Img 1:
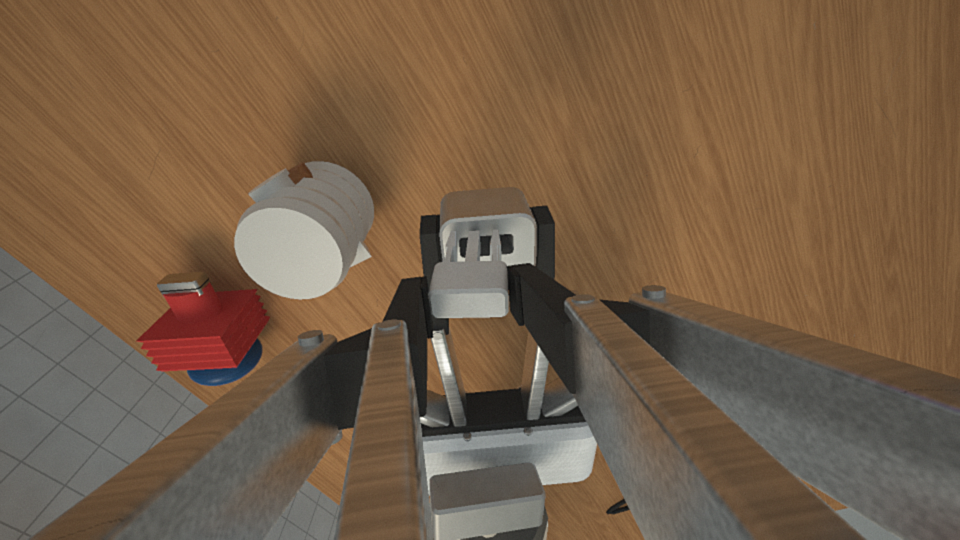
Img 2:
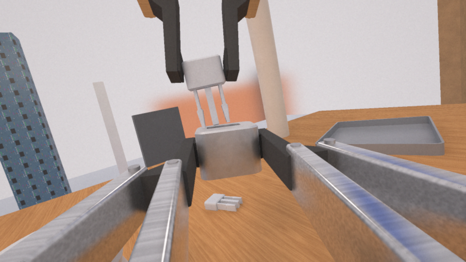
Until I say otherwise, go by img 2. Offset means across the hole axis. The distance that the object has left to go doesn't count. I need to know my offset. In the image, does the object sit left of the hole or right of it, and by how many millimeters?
Left of it, 4.5 mm
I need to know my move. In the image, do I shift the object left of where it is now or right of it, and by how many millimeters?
Right of it, 4.5 mm
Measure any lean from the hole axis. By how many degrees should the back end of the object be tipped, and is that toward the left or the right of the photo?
6°, toward the right.
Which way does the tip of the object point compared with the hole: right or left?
Right
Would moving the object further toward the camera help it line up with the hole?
Yes
